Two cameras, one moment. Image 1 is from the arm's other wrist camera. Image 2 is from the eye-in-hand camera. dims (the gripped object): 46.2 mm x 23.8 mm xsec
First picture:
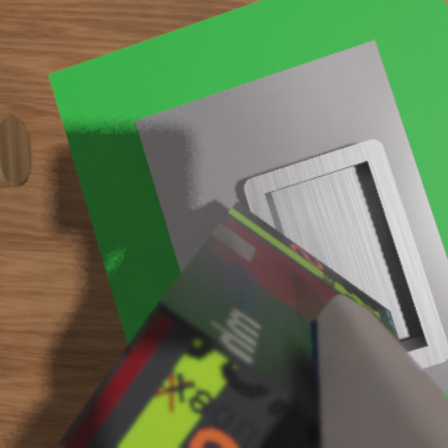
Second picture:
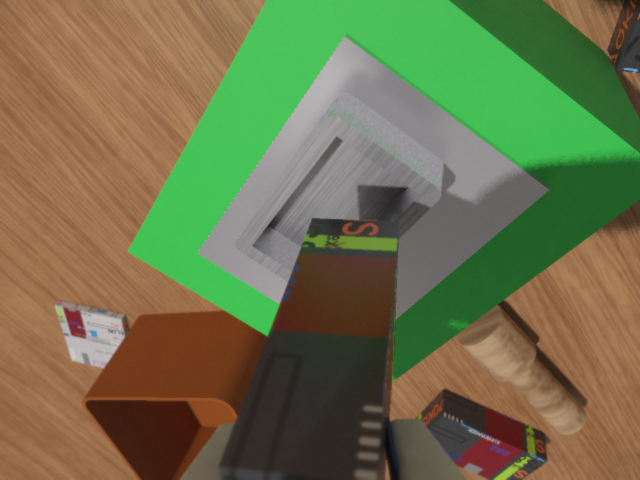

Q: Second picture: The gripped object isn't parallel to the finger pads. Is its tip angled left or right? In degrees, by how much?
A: 9.5° right
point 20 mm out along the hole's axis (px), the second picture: (315, 261)
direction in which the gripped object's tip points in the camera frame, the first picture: [0.05, -0.09, 1.00]
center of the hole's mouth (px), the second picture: (329, 222)
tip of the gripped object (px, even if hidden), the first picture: (285, 293)
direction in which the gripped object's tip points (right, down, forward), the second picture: [0.15, -0.49, 0.86]
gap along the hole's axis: 1.96 cm
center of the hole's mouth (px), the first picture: (344, 268)
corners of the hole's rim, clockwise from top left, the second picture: (336, 136), (420, 195), (324, 292), (251, 245)
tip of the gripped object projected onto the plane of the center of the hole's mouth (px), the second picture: (366, 247)
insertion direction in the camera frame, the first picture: [0.11, 0.04, 0.99]
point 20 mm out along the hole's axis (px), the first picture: (342, 278)
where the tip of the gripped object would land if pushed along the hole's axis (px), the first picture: (294, 282)
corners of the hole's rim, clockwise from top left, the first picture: (264, 193), (367, 160), (428, 346), (322, 377)

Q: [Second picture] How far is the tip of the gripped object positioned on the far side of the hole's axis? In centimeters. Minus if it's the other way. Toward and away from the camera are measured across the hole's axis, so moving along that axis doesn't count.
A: 0.56

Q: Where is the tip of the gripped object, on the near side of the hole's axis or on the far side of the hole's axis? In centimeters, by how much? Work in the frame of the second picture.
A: 0.56 cm to the far side
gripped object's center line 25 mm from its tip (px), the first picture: (279, 327)
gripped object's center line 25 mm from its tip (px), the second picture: (345, 343)

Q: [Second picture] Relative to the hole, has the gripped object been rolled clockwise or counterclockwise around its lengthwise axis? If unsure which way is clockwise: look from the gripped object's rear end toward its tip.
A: counterclockwise

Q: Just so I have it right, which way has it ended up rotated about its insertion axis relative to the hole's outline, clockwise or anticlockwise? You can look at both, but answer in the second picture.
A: Anticlockwise

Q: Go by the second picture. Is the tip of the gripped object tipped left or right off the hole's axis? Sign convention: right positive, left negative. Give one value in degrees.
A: -1.6

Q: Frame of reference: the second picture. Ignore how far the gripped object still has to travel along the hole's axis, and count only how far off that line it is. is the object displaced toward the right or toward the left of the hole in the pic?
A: toward the right

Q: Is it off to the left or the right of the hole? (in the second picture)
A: right

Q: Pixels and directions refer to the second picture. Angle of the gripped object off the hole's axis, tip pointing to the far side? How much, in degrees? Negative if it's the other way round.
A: 8.0
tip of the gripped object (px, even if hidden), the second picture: (356, 288)
